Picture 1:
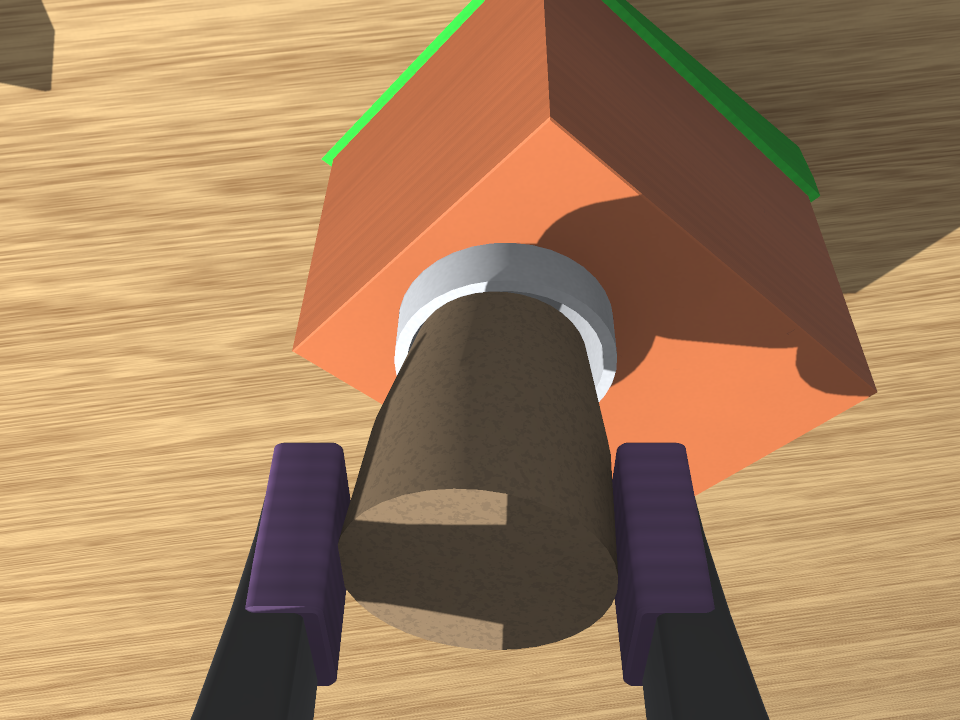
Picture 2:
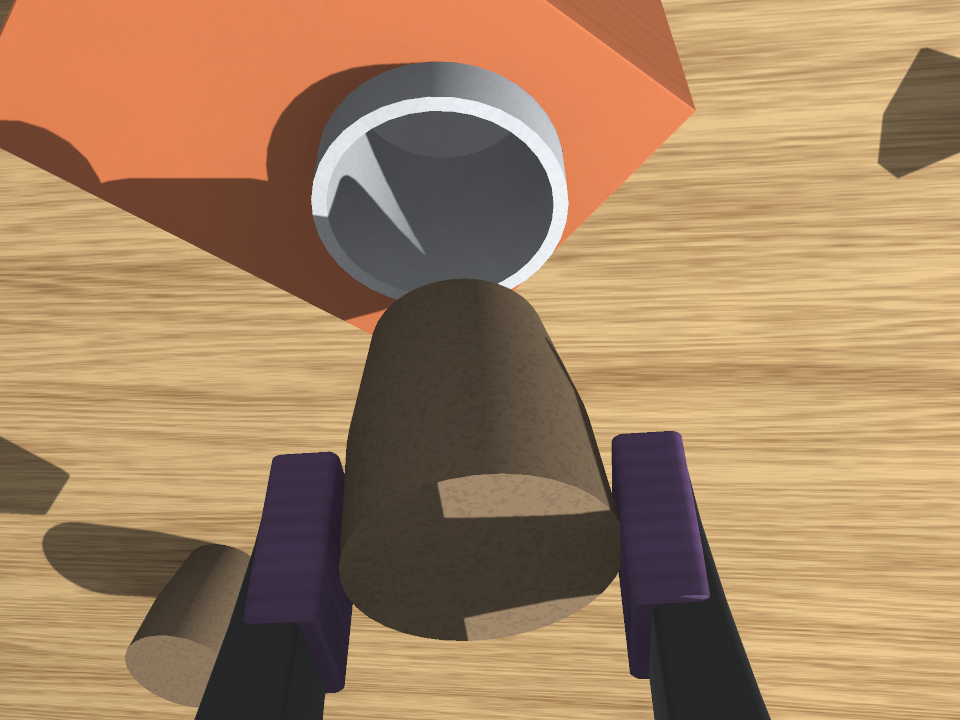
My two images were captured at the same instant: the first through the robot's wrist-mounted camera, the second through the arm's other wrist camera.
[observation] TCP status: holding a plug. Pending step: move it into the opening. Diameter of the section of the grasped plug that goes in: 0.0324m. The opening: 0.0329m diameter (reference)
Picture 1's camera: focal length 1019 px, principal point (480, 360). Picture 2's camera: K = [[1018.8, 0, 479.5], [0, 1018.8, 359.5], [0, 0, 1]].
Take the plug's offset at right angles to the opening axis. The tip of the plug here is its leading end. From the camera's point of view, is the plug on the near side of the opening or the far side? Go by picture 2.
The far side.

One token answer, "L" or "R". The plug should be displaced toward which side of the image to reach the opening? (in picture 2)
L

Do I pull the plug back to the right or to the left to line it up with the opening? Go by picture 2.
left

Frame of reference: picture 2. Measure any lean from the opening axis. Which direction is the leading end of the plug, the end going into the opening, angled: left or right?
left

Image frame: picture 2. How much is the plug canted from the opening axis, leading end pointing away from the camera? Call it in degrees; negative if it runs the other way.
0
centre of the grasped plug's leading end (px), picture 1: (501, 356)
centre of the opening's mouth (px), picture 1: (505, 365)
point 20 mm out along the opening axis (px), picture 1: (505, 457)
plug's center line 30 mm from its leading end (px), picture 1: (481, 521)
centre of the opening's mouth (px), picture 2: (440, 210)
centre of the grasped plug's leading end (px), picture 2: (458, 345)
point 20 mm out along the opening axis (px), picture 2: (439, 302)
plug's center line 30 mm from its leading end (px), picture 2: (477, 509)
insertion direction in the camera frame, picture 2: [-0.02, -0.71, 0.71]
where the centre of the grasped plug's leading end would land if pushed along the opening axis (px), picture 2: (457, 287)
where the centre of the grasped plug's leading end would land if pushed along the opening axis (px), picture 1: (501, 298)

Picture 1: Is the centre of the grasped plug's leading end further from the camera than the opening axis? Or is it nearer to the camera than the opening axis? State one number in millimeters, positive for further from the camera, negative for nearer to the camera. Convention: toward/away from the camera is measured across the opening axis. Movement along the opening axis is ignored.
-14.9
